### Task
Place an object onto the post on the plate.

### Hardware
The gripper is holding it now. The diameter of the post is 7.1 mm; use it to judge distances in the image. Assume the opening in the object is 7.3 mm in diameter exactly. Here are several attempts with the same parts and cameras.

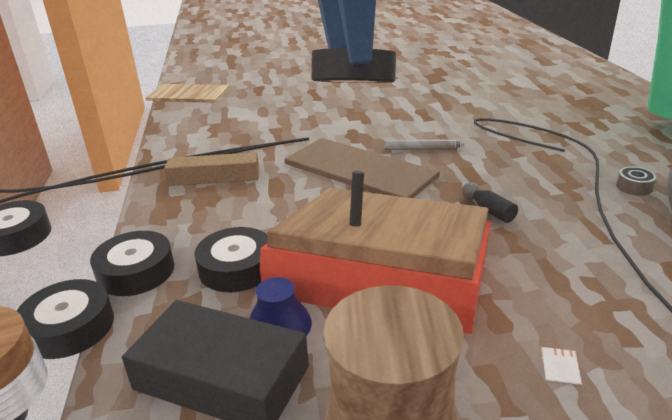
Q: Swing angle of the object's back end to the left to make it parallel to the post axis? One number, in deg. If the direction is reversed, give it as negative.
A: -1.8

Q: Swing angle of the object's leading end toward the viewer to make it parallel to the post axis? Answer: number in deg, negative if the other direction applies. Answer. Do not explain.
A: -6.0

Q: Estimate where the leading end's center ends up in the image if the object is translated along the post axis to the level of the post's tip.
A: [348, 168]

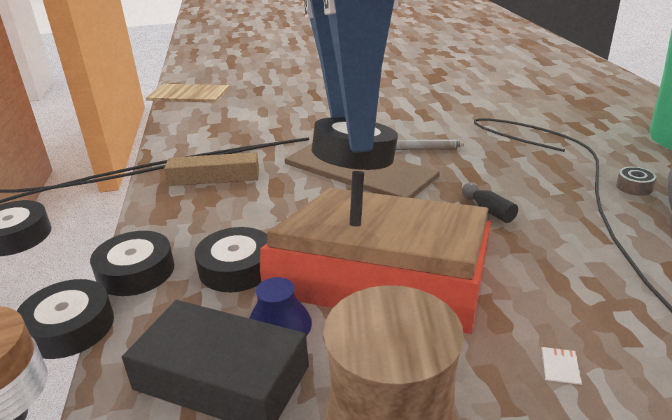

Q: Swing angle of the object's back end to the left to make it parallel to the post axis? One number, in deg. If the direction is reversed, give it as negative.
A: 5.0

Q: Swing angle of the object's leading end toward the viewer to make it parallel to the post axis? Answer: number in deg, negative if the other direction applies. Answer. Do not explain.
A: 6.5

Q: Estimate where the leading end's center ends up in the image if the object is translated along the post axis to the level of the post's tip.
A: [351, 172]

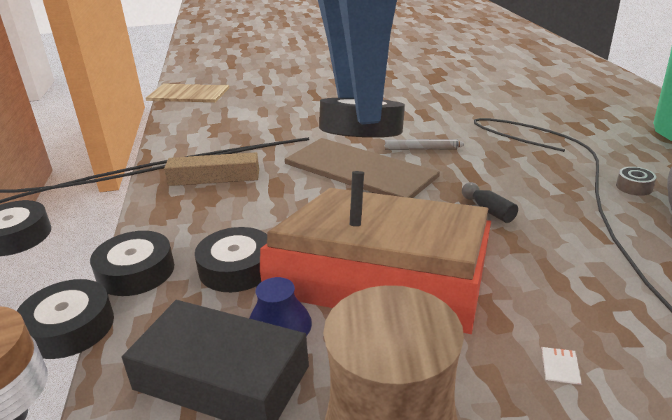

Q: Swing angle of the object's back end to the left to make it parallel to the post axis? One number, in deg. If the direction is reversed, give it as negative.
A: 0.0

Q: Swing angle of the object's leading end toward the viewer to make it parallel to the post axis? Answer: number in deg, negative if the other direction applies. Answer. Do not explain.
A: 0.0

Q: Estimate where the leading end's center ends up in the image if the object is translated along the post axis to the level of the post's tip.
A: [358, 172]

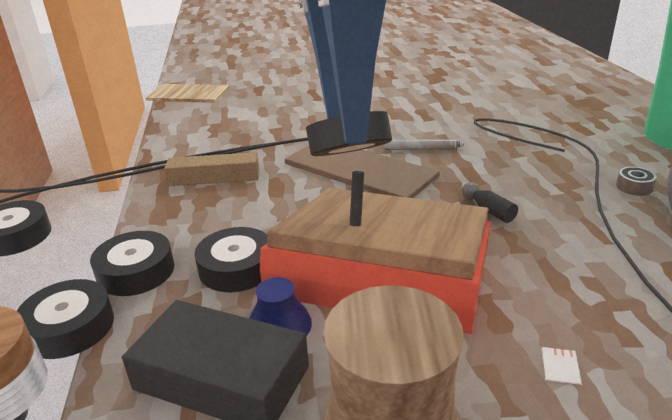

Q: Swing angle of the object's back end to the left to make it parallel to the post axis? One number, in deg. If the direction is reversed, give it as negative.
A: -13.5

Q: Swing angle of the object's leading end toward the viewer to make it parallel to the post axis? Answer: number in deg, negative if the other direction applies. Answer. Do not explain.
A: -15.4

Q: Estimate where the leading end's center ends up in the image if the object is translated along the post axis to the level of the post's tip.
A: [350, 172]

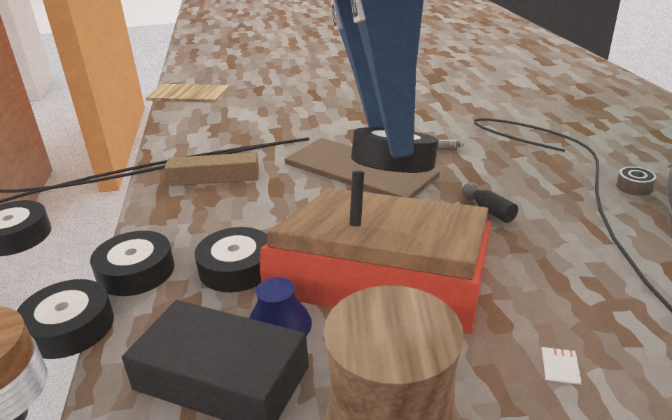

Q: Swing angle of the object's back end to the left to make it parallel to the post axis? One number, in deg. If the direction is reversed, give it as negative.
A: 2.9

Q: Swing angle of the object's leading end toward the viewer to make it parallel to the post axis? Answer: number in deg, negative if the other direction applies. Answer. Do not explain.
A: -0.2

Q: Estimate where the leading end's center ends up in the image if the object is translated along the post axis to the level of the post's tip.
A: [391, 175]

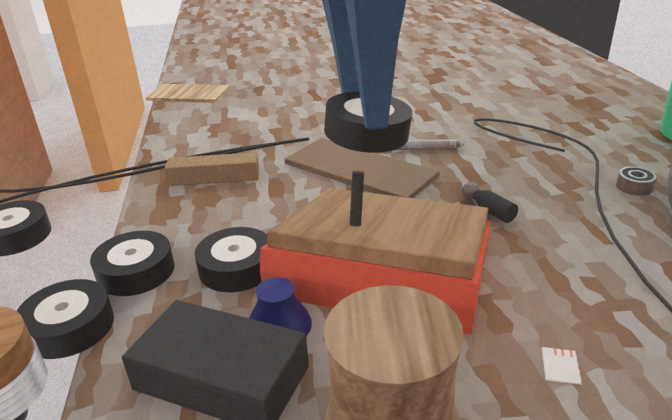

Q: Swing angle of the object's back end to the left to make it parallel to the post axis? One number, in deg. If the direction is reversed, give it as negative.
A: 2.7

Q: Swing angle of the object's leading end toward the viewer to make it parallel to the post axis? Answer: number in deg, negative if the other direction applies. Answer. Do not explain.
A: 15.3

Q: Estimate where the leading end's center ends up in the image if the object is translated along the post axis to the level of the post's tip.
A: [363, 174]

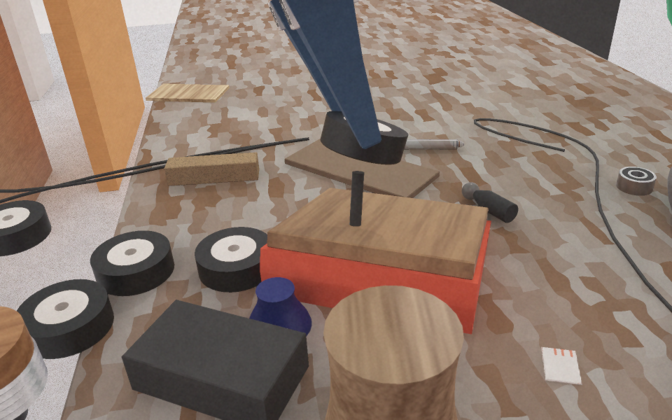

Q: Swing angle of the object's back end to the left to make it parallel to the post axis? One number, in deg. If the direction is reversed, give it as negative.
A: 11.5

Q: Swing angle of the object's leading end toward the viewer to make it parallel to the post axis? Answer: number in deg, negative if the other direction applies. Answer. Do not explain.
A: 2.3

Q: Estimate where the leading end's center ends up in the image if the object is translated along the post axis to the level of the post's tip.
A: [358, 172]

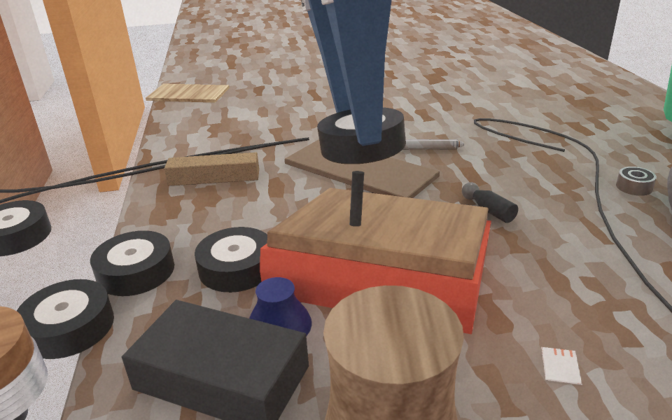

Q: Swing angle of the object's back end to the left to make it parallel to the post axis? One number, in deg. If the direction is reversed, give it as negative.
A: -9.6

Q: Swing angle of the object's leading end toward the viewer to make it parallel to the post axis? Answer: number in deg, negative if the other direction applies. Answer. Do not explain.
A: 10.4

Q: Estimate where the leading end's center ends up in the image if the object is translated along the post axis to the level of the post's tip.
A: [361, 175]
